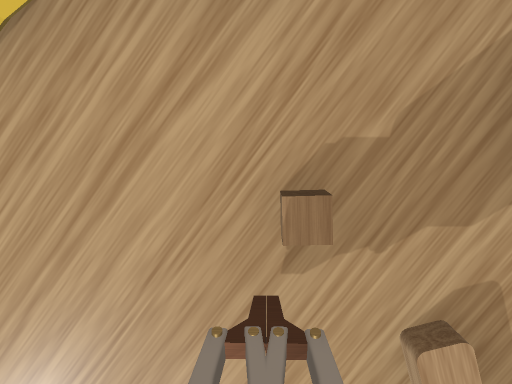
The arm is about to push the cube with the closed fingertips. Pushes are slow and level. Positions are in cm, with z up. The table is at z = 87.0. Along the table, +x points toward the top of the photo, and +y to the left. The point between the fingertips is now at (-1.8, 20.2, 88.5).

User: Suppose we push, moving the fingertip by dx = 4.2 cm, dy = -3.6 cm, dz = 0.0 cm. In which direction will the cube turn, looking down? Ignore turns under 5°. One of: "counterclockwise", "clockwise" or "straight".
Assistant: counterclockwise

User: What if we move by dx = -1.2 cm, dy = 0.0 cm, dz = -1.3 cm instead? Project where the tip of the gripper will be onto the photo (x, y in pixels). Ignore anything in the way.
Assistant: (265, 314)
